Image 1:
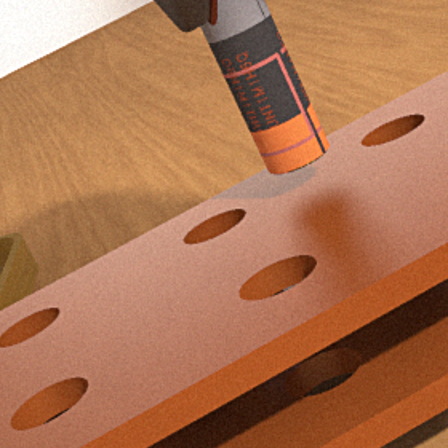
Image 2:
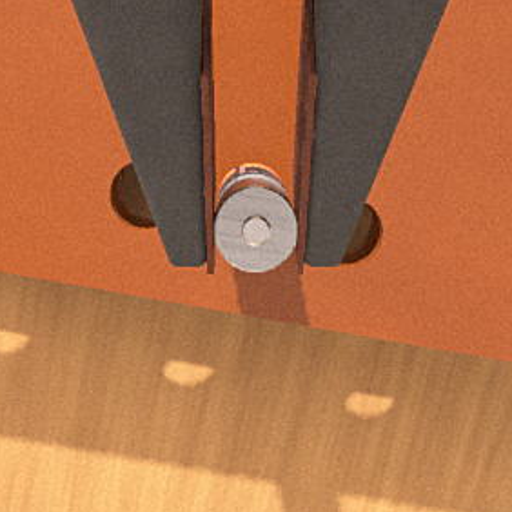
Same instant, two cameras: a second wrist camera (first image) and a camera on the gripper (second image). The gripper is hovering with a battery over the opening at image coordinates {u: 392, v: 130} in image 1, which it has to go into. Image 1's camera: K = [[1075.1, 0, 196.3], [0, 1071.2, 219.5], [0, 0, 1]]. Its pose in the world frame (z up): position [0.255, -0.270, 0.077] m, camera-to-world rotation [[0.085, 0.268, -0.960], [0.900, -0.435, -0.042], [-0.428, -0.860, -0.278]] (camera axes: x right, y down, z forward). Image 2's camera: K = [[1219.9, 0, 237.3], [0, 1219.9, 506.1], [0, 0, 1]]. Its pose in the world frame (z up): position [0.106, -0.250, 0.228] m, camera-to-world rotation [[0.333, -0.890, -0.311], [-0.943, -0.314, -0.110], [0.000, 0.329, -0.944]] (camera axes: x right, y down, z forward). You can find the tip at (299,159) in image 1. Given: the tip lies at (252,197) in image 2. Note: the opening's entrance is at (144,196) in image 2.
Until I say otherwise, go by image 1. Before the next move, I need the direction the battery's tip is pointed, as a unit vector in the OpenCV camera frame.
[0.43, 0.86, 0.28]
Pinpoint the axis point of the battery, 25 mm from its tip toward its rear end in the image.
(233,15)
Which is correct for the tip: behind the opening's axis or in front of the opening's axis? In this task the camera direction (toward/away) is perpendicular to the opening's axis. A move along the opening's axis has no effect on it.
In front
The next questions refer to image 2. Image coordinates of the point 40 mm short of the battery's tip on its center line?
(255,226)
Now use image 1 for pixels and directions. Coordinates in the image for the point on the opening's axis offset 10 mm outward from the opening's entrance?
(369,75)
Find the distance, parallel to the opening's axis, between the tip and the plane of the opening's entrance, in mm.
3.9 mm
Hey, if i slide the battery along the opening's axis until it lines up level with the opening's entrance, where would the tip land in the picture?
(309,181)
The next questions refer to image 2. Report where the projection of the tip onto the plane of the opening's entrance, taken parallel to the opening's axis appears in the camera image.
(251,195)
